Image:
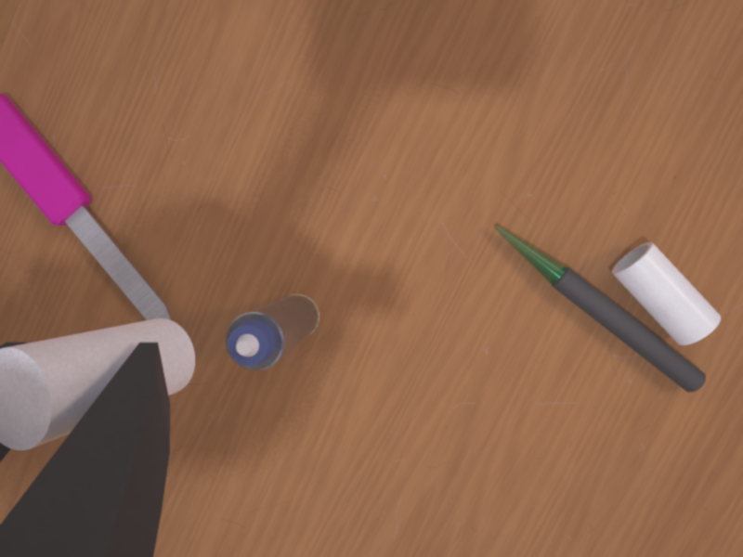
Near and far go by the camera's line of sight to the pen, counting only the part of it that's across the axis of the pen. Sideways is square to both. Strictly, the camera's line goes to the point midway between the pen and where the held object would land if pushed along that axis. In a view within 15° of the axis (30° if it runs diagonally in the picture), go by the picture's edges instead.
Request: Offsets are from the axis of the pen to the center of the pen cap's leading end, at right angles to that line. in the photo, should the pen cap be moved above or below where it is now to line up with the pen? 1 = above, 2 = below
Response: 2
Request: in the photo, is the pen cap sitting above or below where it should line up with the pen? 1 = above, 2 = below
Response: 1
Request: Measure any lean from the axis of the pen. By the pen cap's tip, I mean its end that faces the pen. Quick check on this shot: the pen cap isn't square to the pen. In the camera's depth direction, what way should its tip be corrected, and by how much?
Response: Away from the camera, 15°
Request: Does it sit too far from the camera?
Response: Yes.
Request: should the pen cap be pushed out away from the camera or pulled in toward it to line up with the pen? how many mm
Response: pulled in toward the camera, 8.3 mm
